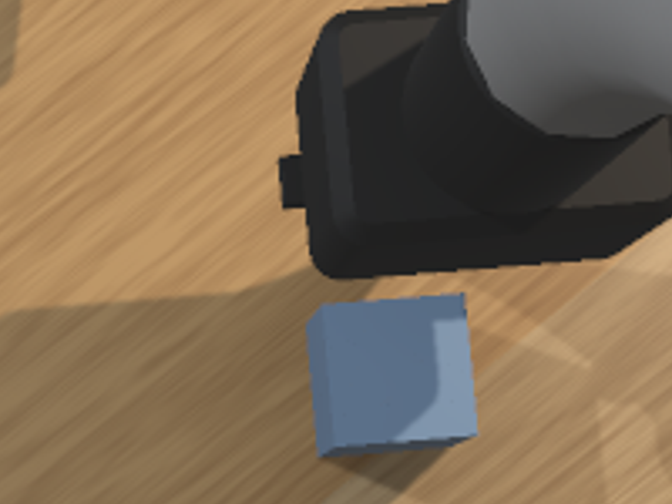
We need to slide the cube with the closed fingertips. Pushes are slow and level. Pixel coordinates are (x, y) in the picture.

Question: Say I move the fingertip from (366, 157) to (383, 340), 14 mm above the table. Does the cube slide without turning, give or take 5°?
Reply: Yes.
